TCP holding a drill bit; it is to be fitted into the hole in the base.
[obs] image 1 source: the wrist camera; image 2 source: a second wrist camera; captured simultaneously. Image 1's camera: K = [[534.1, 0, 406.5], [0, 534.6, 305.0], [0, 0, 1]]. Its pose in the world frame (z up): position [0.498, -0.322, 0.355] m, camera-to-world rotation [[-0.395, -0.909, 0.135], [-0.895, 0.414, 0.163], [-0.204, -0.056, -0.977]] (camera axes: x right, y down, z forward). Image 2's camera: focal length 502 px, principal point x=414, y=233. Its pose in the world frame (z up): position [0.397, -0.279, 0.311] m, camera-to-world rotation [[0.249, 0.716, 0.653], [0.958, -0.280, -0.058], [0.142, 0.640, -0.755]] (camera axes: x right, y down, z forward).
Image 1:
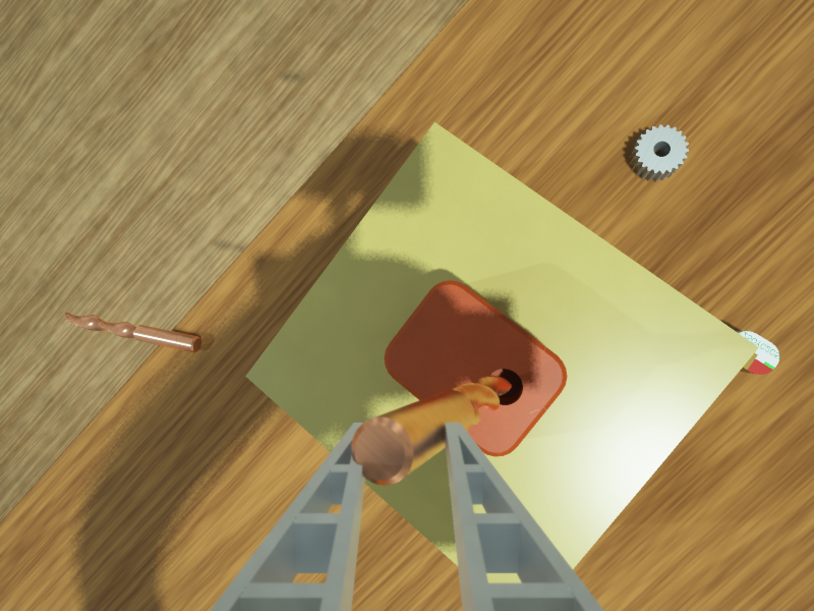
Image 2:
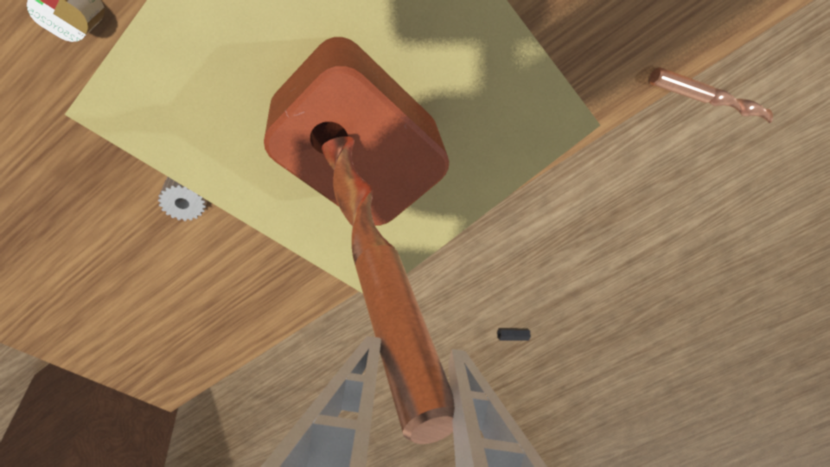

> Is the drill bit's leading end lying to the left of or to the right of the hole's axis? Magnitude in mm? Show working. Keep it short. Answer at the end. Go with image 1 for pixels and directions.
Leading end at x=495, y=389, hole at x=504, y=387
Gap along the axis ≈ 4.5 mm
Pushed straight in, it lands at x=496, y=388
Its miss has a component of 8.1 px to the left
Scale that way ≈ 2.68 px/mm
Offset = 8.1 / 2.68 = 3.0 mm
Final answer: 3.0 mm left
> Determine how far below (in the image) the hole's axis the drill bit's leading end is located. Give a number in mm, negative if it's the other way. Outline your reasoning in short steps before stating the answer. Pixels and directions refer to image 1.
Leading end at x=495, y=389, hole at x=504, y=387
Gap along the axis ≈ 4.5 mm
Pushed straight in, it lands at x=496, y=388
Its miss has a component of 1.2 px toward the bottom of the picture
Scale that way ≈ 2.66 px/mm
Offset = 1.2 / 2.66 = 0.5 mm
Final answer: 0.5
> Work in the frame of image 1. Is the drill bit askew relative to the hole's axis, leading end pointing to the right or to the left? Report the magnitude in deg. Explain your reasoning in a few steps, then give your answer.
Leading end at x=495, y=389
50 mm back along its center line: x=463, y=406
If it were straight, that would be at x=488, y=406
The difference has a component of 25.4 px to the left
At about 3.57 px/mm, that's 25.4 / 3.57 = 7.1 mm
Its tail end leans asin(7.1 / 50) = 8° that way, so its leading end points to the right
Final answer: 8 deg right
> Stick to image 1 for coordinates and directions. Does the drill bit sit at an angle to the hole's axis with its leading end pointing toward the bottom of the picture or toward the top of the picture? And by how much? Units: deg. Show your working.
Leading end at x=495, y=389
50 mm back along its center line: x=463, y=406
If it were straight, that would be at x=488, y=406
The difference has a component of 1.4 px toward the bottom of the picture
At about 3.59 px/mm, that's 1.4 / 3.59 = 0.4 mm
Its tail end leans asin(0.4 / 50) = 0° that way
Final answer: 0 deg
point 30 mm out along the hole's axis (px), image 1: x=501, y=395
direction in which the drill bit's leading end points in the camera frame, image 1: [0.34, 0.05, 0.94]
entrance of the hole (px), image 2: x=329, y=138
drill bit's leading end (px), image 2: x=338, y=144
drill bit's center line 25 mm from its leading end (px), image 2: x=351, y=183
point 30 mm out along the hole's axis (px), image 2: x=330, y=185
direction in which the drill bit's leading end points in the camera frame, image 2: [-0.28, -0.63, 0.72]
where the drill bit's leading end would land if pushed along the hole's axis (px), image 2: x=337, y=138
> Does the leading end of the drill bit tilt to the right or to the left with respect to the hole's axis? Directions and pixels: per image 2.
left
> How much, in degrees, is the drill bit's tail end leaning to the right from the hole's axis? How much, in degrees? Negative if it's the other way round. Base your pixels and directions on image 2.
8
